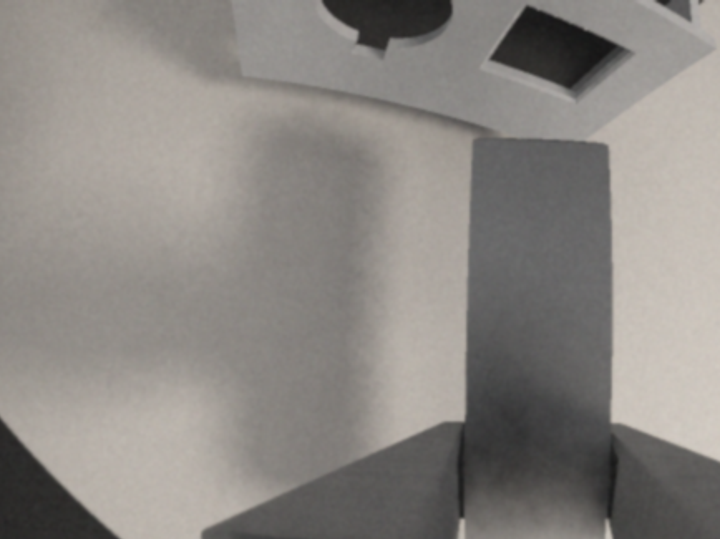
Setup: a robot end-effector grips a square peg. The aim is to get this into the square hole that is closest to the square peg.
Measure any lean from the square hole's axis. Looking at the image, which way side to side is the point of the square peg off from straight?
Left
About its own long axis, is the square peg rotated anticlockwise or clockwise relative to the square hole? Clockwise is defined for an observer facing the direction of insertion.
anticlockwise
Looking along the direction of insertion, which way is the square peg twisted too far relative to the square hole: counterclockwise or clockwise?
counterclockwise
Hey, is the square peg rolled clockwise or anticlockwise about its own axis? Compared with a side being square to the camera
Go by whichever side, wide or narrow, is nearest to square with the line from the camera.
clockwise
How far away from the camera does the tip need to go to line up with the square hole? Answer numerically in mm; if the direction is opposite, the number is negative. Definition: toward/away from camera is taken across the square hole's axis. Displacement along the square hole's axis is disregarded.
-1.0
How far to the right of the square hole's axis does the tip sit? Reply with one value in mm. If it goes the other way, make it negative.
-0.4
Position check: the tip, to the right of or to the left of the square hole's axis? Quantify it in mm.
left, 0.4 mm
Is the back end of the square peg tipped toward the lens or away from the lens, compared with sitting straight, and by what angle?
Away from the lens, 2.8°
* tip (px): (537, 163)
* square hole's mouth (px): (553, 58)
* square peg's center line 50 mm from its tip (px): (535, 364)
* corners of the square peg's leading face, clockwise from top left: (478, 137), (602, 142), (583, 186), (483, 183)
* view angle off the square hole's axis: 49.7°
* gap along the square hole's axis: 34.5 mm
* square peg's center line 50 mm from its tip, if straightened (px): (508, 362)
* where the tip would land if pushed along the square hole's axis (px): (552, 61)
